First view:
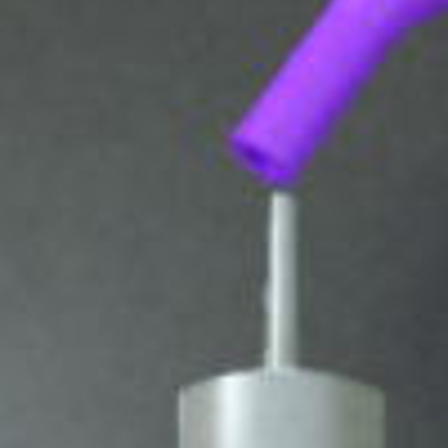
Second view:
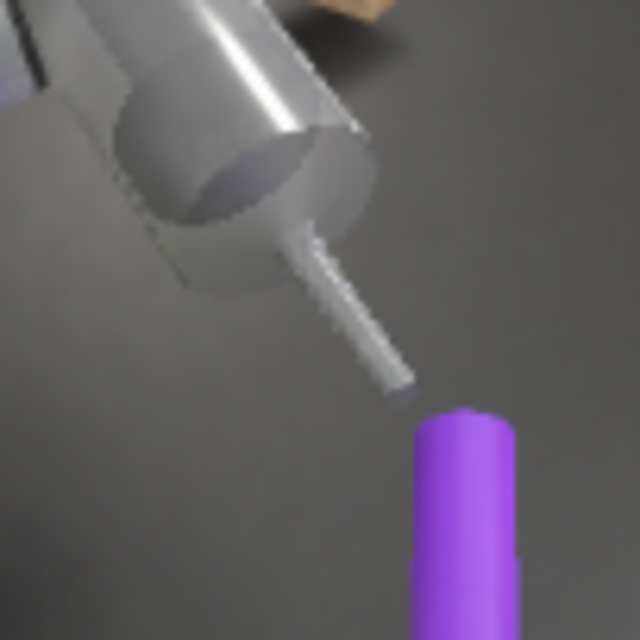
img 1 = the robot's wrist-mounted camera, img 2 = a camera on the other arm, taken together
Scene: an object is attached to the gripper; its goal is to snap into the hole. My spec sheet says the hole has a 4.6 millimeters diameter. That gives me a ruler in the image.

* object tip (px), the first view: (284, 200)
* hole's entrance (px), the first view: (261, 162)
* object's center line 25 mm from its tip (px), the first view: (281, 414)
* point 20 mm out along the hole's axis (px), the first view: (163, 299)
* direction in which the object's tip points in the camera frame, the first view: [0.01, -0.99, 0.15]
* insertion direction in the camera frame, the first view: [0.54, -0.83, 0.14]
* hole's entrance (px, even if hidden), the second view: (464, 437)
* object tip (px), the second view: (404, 393)
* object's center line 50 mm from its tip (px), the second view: (150, 36)
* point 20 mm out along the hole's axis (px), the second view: (464, 253)
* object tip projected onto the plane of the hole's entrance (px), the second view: (404, 425)
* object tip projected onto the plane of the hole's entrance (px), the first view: (299, 178)
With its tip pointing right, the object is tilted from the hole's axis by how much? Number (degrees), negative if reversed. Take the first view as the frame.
-31
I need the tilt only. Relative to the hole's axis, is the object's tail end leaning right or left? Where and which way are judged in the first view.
right
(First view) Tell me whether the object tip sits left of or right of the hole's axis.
right
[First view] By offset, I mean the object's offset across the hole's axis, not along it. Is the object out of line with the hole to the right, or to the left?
right
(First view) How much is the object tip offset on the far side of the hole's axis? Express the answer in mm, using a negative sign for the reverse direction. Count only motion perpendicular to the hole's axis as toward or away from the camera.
-3.1
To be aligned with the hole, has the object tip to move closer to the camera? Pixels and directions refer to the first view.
no
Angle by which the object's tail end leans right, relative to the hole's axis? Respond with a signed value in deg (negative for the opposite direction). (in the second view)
-32
